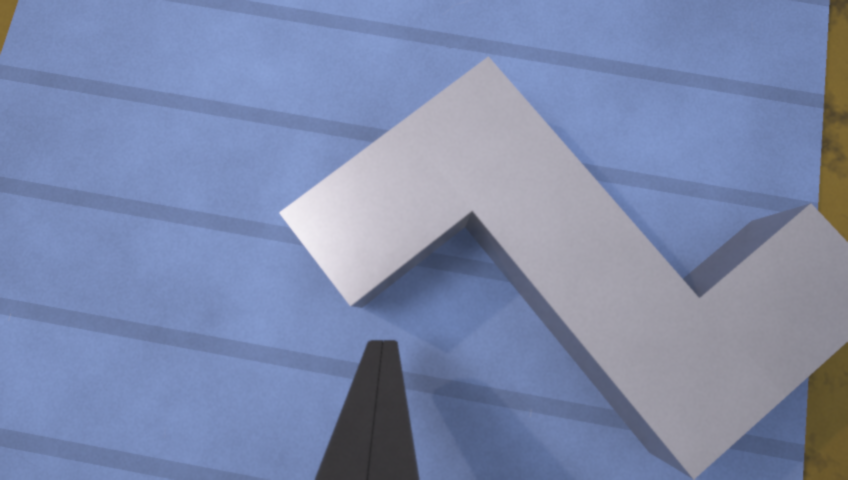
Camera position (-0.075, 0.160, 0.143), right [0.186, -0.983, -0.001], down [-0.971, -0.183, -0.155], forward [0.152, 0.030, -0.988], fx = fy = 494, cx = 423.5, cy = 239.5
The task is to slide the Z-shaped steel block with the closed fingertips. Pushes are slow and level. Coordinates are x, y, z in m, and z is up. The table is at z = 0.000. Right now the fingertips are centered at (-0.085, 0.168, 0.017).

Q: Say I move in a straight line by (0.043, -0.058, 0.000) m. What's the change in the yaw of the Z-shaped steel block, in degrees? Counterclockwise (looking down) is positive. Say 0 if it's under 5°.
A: 0

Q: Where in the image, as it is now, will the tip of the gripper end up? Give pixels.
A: (637, 226)

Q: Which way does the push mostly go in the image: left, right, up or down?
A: right
